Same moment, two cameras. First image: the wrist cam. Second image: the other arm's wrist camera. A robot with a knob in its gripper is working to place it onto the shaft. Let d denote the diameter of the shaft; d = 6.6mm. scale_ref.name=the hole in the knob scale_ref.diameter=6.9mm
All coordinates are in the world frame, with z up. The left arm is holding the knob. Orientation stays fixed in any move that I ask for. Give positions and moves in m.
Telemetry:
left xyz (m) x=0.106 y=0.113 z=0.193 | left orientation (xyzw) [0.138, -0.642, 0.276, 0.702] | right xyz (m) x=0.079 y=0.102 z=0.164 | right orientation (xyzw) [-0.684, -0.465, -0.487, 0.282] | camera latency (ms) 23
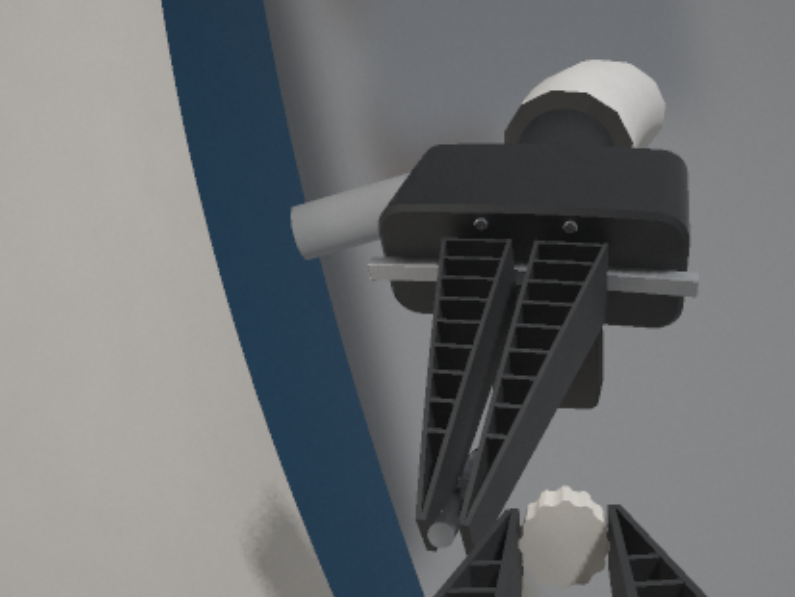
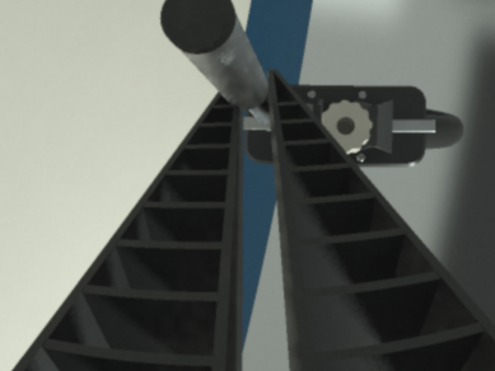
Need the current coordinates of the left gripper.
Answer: x=0.106 y=0.113 z=0.193

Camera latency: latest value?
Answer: 23 ms

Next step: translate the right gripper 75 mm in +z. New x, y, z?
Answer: x=0.079 y=0.102 z=0.239
